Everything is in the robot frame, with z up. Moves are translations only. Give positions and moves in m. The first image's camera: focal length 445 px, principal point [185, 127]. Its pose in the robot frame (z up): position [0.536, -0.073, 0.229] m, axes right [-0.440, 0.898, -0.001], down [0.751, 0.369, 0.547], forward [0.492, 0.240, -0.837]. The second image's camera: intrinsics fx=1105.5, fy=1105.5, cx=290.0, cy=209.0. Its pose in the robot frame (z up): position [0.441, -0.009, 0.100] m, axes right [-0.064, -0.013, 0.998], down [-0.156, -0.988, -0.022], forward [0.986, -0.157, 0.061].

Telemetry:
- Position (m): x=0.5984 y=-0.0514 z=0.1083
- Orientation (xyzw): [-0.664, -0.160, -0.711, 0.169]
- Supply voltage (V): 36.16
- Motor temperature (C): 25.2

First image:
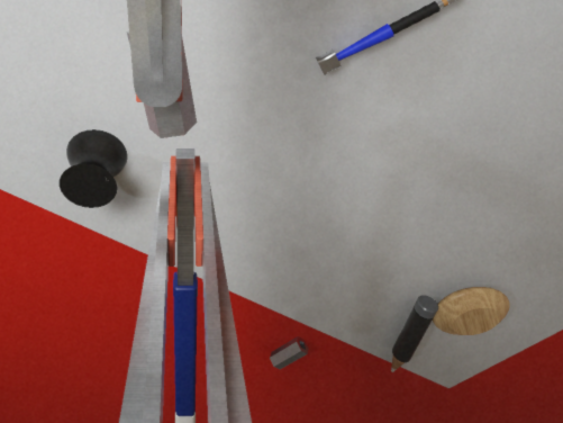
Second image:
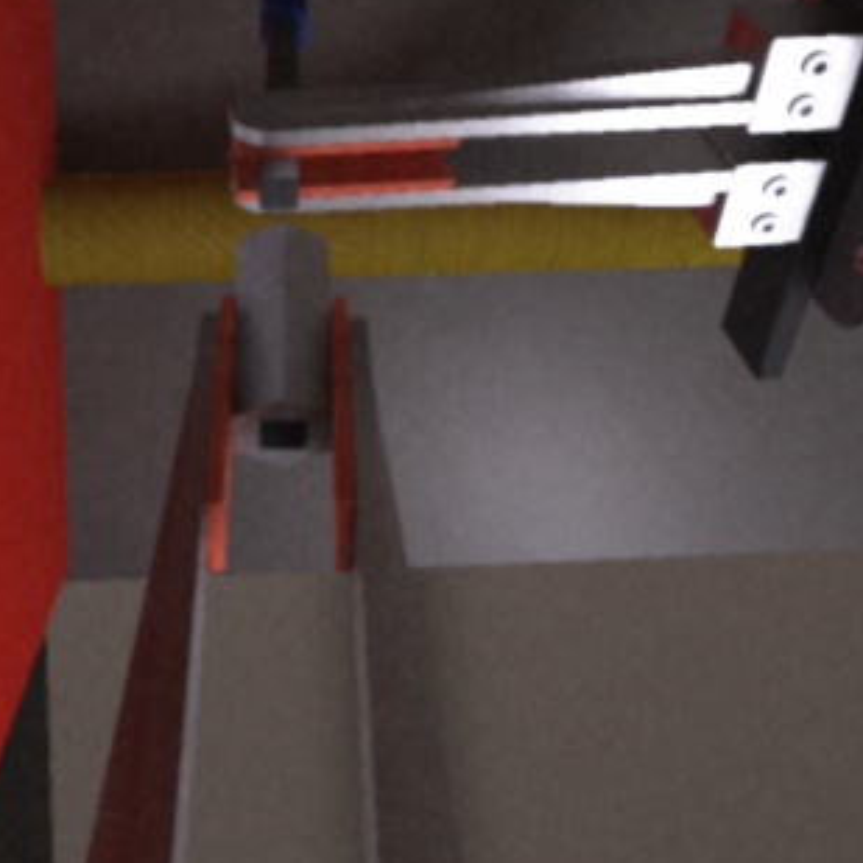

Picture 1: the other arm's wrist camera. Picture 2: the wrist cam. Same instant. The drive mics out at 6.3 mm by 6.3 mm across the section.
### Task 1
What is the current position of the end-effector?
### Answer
x=0.5984 y=-0.0514 z=0.1083
